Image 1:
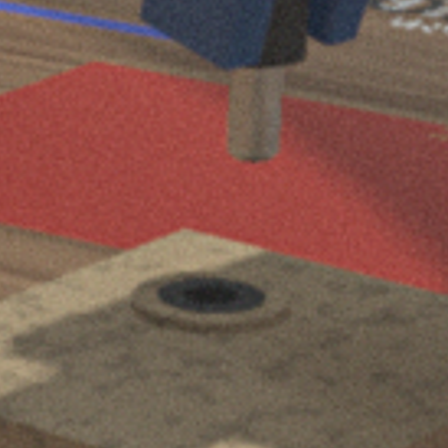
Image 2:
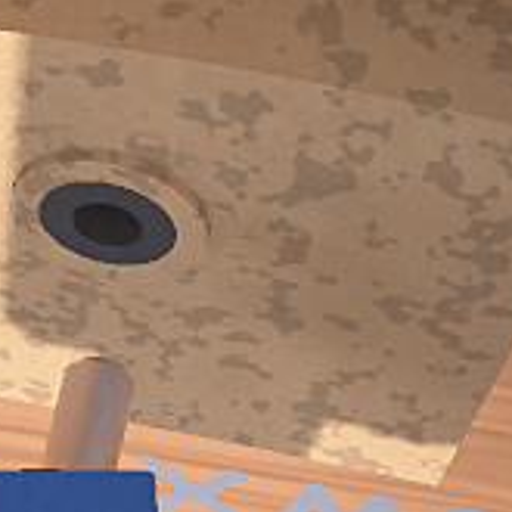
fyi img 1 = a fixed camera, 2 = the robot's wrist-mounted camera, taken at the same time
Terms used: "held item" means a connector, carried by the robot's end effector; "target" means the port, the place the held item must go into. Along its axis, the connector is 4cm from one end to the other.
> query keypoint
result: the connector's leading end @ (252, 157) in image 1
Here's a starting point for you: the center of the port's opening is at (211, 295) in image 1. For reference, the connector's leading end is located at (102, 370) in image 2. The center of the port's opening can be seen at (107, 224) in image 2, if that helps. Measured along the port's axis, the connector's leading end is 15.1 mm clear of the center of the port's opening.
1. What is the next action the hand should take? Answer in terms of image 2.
Move the connector 2.3 mm to the left and 3.2 mm away from the viewer. Then push it straight in.
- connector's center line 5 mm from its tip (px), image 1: (254, 111)
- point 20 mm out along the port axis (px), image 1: (217, 113)
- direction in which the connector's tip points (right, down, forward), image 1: [-0.07, 0.94, 0.35]
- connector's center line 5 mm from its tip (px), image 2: (88, 427)
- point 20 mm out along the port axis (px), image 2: (54, 436)
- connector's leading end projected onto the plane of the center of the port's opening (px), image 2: (139, 210)
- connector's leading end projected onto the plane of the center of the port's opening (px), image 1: (247, 294)
